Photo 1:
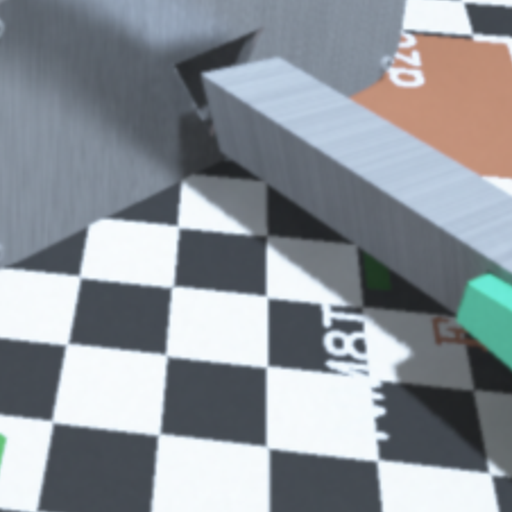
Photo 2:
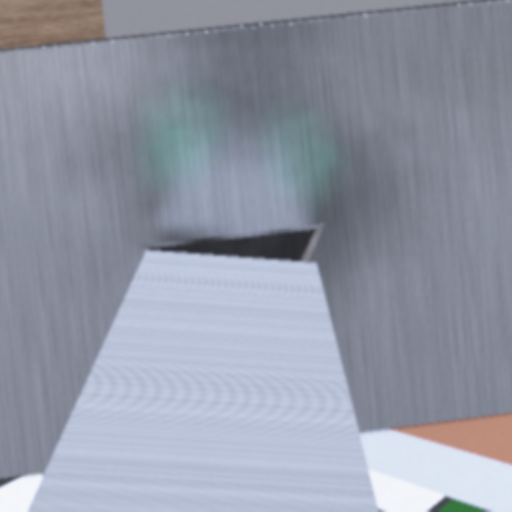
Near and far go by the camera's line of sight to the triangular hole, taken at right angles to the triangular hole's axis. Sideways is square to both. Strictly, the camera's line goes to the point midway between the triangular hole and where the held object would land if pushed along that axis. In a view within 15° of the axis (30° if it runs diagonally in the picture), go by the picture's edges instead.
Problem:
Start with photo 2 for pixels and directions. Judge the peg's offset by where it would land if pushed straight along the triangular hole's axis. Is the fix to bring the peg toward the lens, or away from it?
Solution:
Toward the lens, 0.6 mm.
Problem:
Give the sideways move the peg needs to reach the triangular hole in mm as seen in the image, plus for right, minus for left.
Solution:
+1.4 mm
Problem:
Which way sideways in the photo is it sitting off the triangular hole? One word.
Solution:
left
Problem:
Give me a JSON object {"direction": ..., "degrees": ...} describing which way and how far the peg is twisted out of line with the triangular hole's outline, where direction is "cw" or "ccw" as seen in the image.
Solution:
{"direction": "cw", "degrees": 11}
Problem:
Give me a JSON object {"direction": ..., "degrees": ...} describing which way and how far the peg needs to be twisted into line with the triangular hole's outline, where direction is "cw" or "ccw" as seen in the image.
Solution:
{"direction": "ccw", "degrees": 11}
